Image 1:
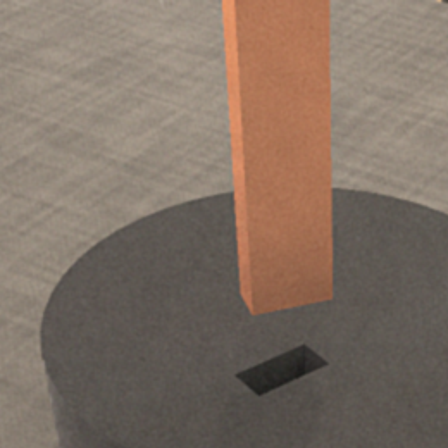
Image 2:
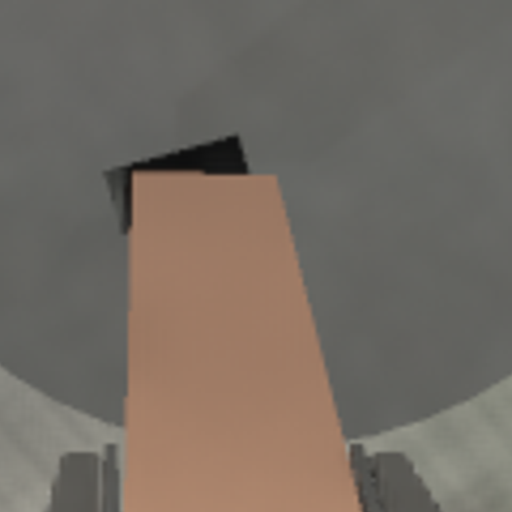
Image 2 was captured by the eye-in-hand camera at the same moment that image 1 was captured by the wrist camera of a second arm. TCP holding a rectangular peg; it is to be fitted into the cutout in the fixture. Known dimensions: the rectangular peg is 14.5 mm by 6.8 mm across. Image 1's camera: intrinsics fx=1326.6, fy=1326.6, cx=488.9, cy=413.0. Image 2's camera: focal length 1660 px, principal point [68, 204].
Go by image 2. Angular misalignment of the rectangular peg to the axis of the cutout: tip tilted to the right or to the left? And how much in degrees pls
0°
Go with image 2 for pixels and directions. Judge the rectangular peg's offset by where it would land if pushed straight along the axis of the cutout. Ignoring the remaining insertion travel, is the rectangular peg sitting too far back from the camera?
No.
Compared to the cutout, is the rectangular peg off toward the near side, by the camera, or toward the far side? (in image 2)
Toward the near side, 2.0 mm.
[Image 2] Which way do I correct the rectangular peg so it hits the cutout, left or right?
left
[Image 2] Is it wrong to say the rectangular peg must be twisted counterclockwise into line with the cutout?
No
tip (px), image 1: [286, 296]
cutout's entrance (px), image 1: [282, 369]
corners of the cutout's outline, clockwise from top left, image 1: [234, 374], [304, 343], [329, 363], [258, 396]
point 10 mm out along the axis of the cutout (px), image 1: [280, 324]
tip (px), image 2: [203, 205]
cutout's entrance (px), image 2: [180, 184]
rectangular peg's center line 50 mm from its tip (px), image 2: [225, 415]
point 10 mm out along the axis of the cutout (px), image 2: [181, 213]
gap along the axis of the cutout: 14.0 mm
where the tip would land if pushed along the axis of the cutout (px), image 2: [198, 166]
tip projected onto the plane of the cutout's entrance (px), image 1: [289, 360]
